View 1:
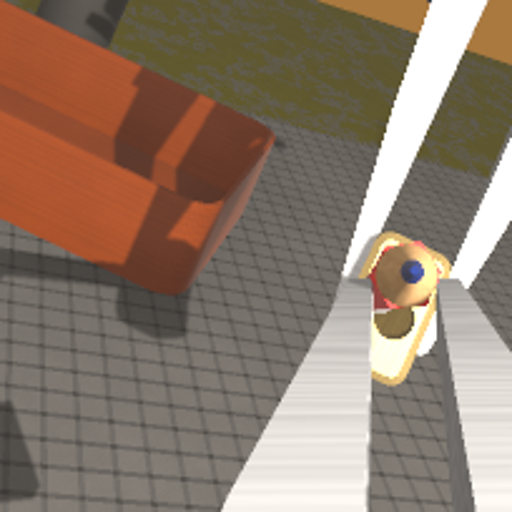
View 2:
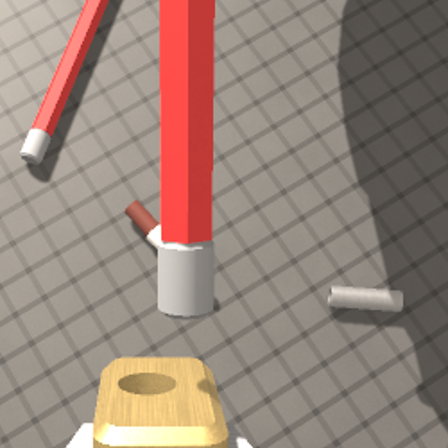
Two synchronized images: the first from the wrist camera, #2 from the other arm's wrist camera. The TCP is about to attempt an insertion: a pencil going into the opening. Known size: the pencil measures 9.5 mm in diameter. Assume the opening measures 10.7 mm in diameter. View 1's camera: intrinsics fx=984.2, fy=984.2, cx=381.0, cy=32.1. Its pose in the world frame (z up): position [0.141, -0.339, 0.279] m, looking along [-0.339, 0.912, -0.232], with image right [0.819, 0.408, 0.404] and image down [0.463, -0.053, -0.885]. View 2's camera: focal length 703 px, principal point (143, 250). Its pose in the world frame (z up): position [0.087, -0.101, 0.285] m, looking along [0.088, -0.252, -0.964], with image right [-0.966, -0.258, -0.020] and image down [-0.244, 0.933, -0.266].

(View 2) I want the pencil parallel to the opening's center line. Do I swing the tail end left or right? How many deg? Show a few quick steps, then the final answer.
Leading end at (185, 312)
30 mm back along its center line: (186, 134)
If it were straight, that would be at (187, 134)
The difference has a component of 1.8 px left
At about 6.19 px/mm, that's 1.8 / 6.19 = 0.3 mm
Its tail end leans asin(0.3 / 30) = 1° that way, so its leading end points right
=> Right, 1 degree
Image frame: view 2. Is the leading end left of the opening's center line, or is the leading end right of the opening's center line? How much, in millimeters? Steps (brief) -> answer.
Leading end at (185, 312), opening at (147, 383)
Gap along the axis ≈ 14.5 mm
Pushed straight in, it lands at (184, 392)
Its miss has a component of 37.5 px right
Scale that way ≈ 5.63 px/mm
Offset = 37.5 / 5.63 = 6.7 mm
=> Right, 6.7 mm
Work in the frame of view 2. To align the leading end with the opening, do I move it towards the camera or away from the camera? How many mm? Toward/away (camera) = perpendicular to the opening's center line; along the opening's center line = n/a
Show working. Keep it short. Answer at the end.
Leading end at (185, 312), opening at (147, 383)
Gap along the axis ≈ 14.5 mm
Pushed straight in, it lands at (184, 392)
Its miss has a component of 8.6 px towards the camera
Scale that way ≈ 2.16 px/mm
Offset = 8.6 / 2.16 = 4.0 mm
=> Away, 4.0 mm
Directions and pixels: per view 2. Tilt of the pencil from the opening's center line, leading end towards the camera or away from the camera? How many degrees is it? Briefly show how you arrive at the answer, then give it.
If it were straight, the pencil would be seen about 74° from end-on
It's seen about 72° from end-on
Its tail end leans 74 - 72 = 2° towards the camera, so its leading end points away from the camera
=> Away, 2 degrees
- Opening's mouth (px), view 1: (394, 318)
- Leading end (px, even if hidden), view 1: (378, 292)
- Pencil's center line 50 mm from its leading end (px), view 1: (386, 287)
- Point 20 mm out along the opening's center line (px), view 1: (396, 321)
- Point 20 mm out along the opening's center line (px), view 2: (147, 275)
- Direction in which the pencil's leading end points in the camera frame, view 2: [0.01, 0.97, 0.23]
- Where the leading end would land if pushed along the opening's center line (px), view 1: (378, 292)
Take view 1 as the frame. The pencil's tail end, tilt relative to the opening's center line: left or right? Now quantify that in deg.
Right, 1 degree
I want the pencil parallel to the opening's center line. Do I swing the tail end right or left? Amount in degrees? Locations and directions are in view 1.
Left, 1 degree
